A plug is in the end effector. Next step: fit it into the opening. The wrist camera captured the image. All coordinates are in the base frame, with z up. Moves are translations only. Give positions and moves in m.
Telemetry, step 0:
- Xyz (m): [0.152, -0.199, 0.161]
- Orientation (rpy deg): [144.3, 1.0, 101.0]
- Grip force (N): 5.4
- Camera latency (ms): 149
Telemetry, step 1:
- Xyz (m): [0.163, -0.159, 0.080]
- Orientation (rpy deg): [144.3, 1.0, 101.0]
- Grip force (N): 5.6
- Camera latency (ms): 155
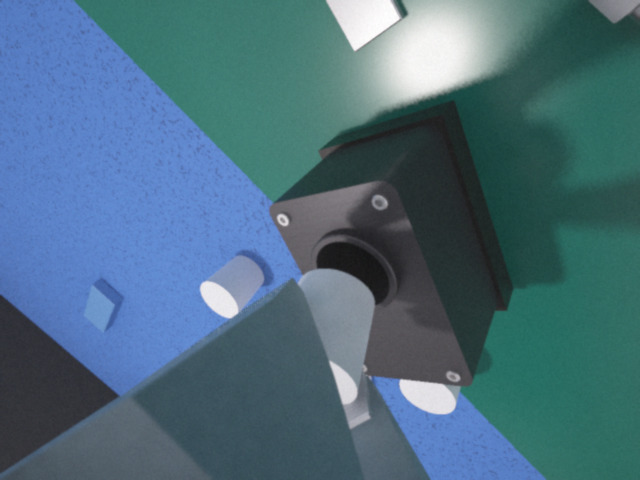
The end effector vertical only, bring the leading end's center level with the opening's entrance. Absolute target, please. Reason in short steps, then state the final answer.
Now at [0.163, -0.159, 0.080]
Move by [0.000, 0.000, -0.010]
x: 0.163 + 0.000 = 0.163
y: -0.159 + 0.000 = -0.159
z: 0.080 - 0.010 = 0.070
Final answer: [0.163, -0.159, 0.070]
